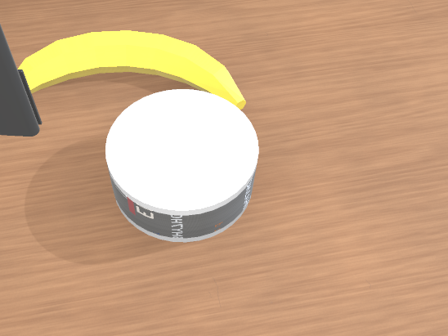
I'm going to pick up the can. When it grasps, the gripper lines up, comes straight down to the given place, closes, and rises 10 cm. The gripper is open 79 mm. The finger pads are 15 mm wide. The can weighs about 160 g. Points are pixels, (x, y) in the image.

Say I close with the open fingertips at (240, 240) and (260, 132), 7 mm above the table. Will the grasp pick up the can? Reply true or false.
false
